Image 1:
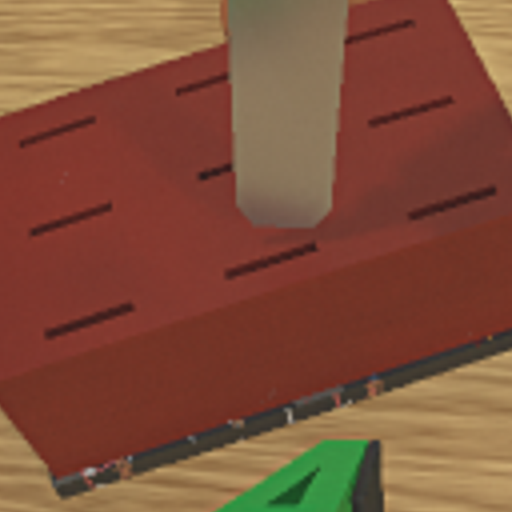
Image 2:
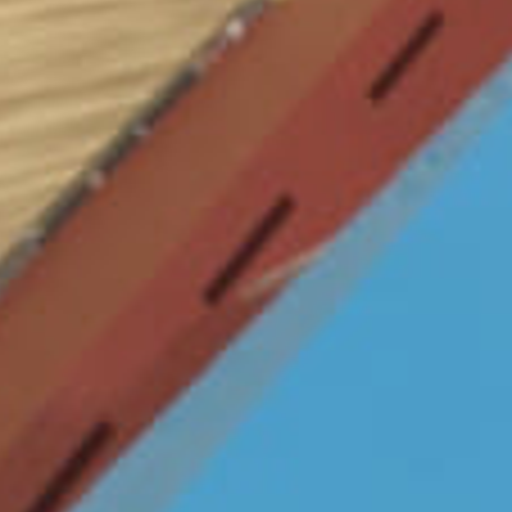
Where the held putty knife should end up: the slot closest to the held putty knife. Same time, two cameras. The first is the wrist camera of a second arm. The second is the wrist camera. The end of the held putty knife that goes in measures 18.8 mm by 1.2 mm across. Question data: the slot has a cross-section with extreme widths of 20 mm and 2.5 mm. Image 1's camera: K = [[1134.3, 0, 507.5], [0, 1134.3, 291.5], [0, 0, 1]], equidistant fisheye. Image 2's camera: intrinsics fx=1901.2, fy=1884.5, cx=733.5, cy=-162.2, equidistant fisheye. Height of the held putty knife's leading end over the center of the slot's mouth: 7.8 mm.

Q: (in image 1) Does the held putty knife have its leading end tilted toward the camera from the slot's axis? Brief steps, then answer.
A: If it were straight, the held putty knife would be seen about 39° from end-on
It's seen about 31° from end-on
Its back end leans 39 - 31 = 8° toward the camera, so its leading end points away from the camera
Answer: no
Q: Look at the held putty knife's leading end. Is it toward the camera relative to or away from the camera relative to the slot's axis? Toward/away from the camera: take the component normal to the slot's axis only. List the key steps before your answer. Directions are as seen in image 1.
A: Image 1: leading end at (283, 225), slot at (270, 260)
Image 2: leading end at (278, 272), slot at (250, 249)
Let g be the gap along the axis, d the offset away from image 1's camera, and s the offset to the right in image 1
s ≈ 4.6 mm
In image 1 it looks 6.0 mm out along the axis: 0.6 g + 0.8 d - 0.01 s = 6.0
In image 2 it looks 3.5 mm across the axis (down is positive): 0.9 d + 0.43 s = 3.5
Solving: g = 7.8 mm, d = 1.7 mm
Answer: away
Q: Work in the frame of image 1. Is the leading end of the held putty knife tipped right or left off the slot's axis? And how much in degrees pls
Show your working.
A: Leading end at (283, 225)
50 mm back along its center line: (286, 70)
If it were straight, that would be at (236, 50)
The difference has a component of 42.0 px right
At about 5.89 px/mm, that's 42.0 / 5.89 = 7.1 mm
Its back end leans asin(7.1 / 50) = 8° that way, so its leading end points left
Answer: left, 8°
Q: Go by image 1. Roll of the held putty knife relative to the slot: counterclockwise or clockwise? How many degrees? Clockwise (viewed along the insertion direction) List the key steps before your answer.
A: Across its leading end, its midline runs from (254, 225) to (313, 226)
Matched to the slot, that would run from (255, 232) to (312, 219)
So it's rolled about 17° clockwise
Answer: clockwise, 17°
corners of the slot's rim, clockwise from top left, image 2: (285, 190), (298, 205), (213, 311), (199, 295)
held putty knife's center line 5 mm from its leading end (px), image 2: (297, 263)
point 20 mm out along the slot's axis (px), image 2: (356, 215)
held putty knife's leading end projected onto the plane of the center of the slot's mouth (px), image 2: (238, 284)
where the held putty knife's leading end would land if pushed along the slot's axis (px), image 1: (290, 248)
